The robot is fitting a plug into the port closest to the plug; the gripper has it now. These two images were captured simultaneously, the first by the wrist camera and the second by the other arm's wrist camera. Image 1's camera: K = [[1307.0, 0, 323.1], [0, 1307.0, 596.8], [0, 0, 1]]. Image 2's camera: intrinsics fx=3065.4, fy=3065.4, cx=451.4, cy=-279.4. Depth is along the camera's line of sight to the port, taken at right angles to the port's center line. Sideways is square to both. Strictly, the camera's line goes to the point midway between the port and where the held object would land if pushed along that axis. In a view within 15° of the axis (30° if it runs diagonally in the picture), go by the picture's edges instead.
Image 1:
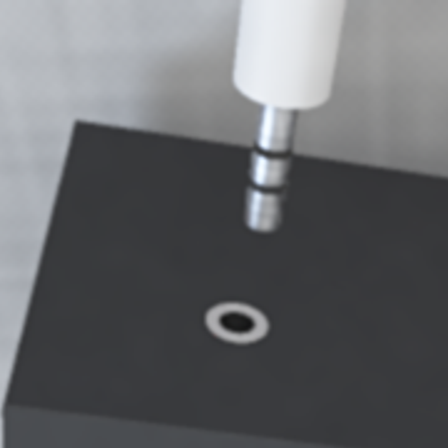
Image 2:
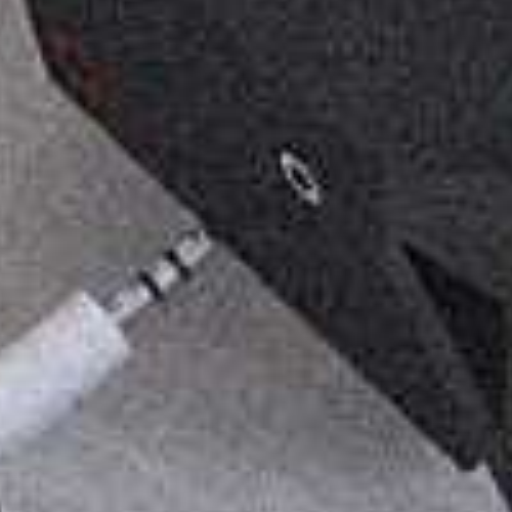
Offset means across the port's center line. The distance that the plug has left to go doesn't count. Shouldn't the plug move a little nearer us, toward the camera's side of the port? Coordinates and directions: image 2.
Yes

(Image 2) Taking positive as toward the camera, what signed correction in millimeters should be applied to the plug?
+1 mm

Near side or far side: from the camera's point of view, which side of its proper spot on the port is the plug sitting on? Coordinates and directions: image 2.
Far side

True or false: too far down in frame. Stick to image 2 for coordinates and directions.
False

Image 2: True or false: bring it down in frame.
True

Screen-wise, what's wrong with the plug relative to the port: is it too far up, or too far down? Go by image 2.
It's too far up on the screen.
